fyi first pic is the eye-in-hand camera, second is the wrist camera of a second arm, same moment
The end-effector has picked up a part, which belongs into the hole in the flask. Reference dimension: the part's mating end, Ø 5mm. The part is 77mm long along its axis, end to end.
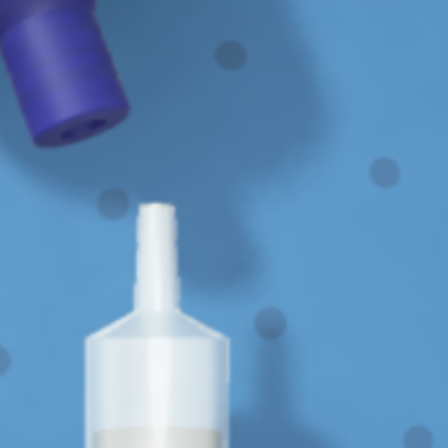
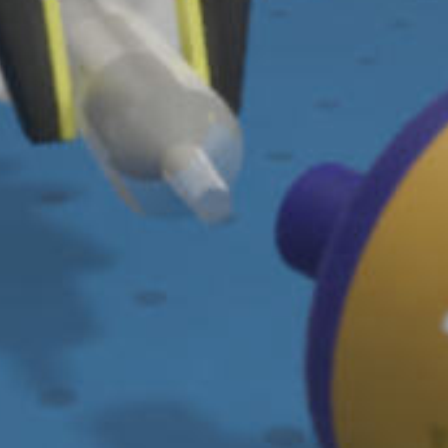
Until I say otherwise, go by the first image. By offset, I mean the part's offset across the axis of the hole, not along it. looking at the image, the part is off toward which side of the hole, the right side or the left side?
the right side
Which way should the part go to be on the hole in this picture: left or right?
left
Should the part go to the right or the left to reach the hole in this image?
The left
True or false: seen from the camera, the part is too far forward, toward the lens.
False
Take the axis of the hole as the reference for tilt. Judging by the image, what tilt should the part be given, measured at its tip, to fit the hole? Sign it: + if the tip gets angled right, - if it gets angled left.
-20°
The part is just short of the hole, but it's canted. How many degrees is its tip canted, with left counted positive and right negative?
-20°
